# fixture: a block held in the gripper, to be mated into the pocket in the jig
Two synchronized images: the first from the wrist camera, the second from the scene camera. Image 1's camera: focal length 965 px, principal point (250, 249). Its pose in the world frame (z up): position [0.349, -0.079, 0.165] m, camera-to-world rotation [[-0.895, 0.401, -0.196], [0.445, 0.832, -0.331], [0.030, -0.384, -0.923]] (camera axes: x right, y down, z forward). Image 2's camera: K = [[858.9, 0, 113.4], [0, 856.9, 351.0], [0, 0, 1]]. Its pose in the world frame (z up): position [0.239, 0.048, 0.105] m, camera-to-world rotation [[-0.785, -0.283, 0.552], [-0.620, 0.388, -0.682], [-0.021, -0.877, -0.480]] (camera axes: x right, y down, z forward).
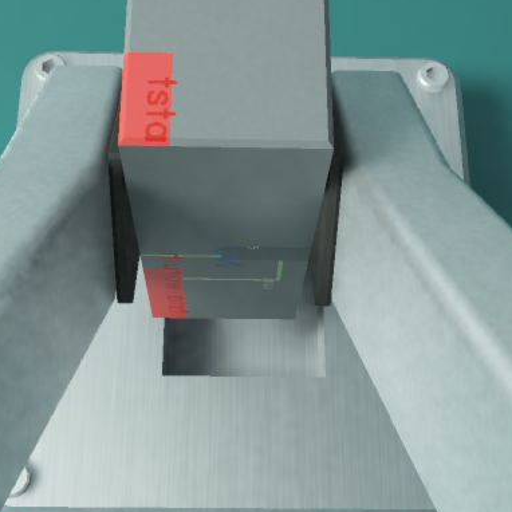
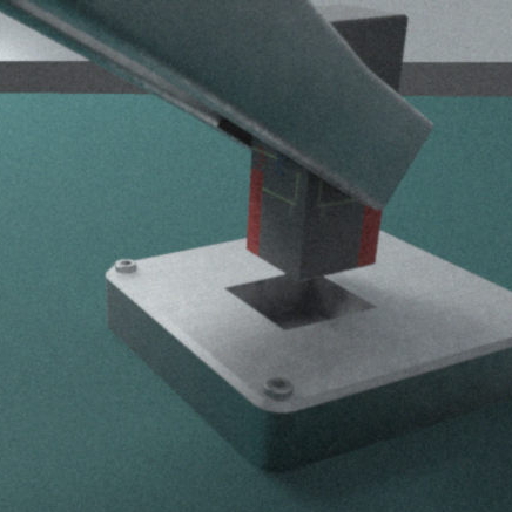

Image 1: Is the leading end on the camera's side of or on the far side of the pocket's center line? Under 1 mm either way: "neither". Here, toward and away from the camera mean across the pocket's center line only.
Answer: Far side

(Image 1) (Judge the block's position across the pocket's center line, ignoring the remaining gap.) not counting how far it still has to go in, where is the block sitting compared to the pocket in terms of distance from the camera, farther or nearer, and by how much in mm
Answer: farther, 4.5 mm
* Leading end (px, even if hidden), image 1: (224, 254)
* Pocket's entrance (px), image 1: (244, 299)
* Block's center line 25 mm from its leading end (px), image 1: (225, 183)
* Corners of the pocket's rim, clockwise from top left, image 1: (167, 225), (321, 228), (325, 377), (161, 375)
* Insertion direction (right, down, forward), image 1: [-0.03, 0.38, 0.92]
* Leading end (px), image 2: (309, 258)
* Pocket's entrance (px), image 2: (298, 297)
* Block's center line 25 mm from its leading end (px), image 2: (318, 156)
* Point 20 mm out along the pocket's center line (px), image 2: (305, 218)
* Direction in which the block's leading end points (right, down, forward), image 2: [0.02, 0.88, 0.48]
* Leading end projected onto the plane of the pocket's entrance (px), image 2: (306, 288)
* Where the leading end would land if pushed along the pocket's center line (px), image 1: (224, 272)
